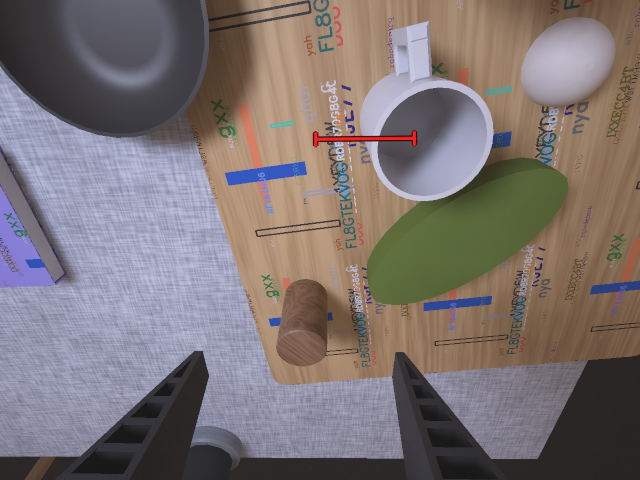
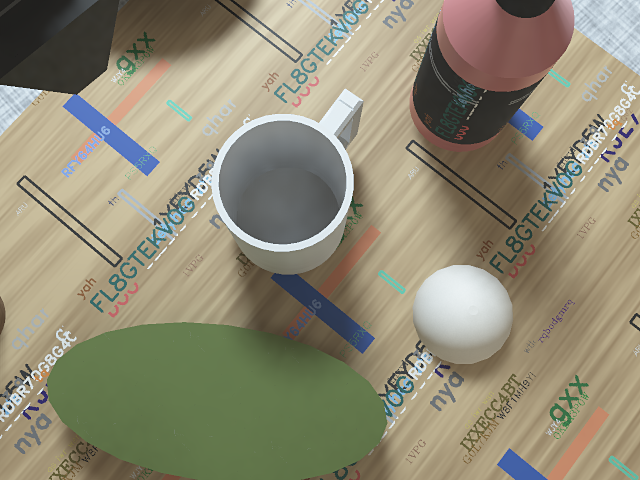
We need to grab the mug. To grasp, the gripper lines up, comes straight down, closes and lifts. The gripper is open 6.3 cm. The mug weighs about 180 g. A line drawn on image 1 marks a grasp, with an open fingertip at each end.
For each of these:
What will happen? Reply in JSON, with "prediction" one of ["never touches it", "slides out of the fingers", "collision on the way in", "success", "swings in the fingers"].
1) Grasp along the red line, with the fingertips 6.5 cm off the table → {"prediction": "success"}
